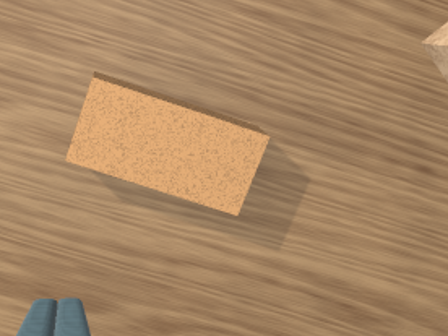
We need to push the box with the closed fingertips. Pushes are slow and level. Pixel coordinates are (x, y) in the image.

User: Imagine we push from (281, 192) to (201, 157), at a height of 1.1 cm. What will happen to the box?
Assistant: It slides along with almost no turn.
